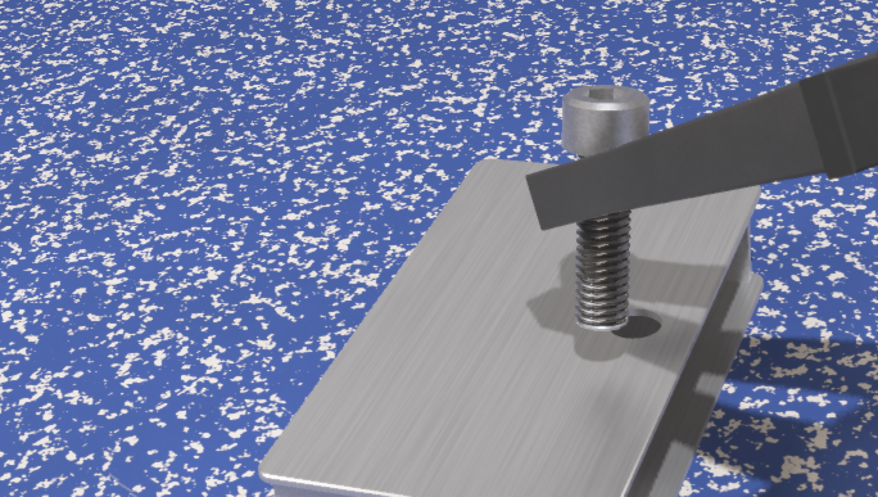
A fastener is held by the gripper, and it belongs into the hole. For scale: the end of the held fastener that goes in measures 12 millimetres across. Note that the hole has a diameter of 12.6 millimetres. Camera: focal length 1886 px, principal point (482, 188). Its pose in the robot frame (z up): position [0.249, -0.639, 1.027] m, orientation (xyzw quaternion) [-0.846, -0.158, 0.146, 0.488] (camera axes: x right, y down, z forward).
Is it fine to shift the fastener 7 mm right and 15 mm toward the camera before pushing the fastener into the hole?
Not yet. That move goes the wrong way. Tilt the fastener's upper end 4.9 degrees left and 12.1 degrees toward the camera, pivoting on its lower end. Shift the fastener 7 mm right and 15 mm away from the camera. Then guide it straight in.

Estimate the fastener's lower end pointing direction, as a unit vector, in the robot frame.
[0.00, -0.23, -0.97]

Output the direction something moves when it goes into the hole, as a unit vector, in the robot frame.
[0.00, 0.00, -1.00]

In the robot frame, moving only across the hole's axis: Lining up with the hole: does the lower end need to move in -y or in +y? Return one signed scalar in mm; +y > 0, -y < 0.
+17

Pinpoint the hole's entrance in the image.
(634, 323)

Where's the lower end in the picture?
(601, 321)

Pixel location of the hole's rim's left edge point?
(607, 325)

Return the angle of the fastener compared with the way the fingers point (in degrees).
66.4

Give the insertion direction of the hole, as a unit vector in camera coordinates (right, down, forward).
[0.09, 0.87, 0.48]

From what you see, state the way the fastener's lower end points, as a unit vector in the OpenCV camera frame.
[0.00, 0.96, 0.29]

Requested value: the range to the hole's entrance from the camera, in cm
43.5 cm

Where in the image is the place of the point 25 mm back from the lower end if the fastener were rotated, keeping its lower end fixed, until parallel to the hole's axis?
(594, 223)

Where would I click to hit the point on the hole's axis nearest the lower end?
(632, 282)

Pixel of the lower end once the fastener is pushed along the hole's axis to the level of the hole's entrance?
(604, 363)
